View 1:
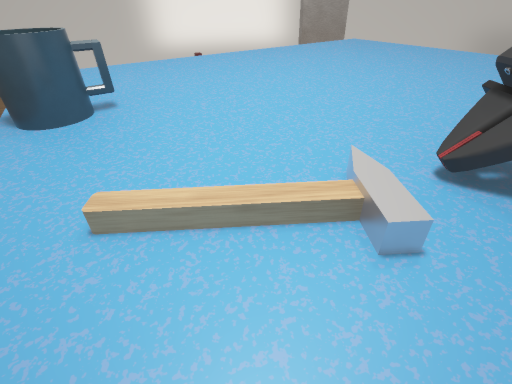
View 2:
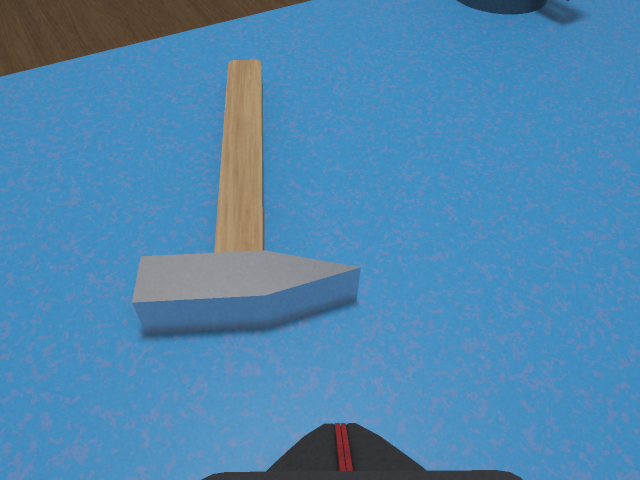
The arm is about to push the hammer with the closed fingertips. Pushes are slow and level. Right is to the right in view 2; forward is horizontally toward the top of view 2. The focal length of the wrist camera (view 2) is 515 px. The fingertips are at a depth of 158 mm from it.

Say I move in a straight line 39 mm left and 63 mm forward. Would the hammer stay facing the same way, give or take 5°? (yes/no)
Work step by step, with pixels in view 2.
The push goes from (339, 442) to (234, 278).
In view 2, it goes mostly up.
The center of mass is at (233, 272).
The push's line passes through the center of mass.
Pushing up, through the center of mass, slides it with almost no turn.
Answer: yes

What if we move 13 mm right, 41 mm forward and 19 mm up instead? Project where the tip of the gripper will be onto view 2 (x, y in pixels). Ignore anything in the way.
(378, 298)

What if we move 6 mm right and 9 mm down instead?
(356, 453)

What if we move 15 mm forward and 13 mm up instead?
(340, 377)
